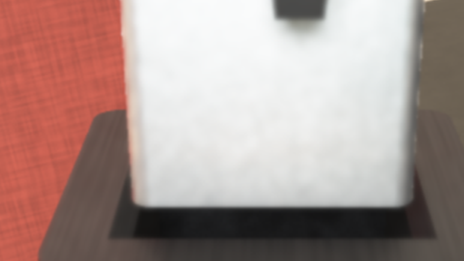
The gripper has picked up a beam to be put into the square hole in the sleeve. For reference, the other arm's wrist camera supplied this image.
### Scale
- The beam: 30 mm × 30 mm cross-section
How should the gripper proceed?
It's lined up and straight, so push it straight in.
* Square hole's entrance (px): (272, 176)
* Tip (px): (272, 154)
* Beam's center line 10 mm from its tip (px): (272, 71)
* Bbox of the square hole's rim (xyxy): [128, 131, 416, 231]
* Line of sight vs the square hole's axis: 68°
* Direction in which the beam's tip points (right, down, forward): [0.00, 0.88, 0.48]
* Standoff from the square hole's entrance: 2.7 mm
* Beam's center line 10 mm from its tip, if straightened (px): (272, 71)
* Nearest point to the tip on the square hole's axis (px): (272, 154)
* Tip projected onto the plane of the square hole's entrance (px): (272, 176)
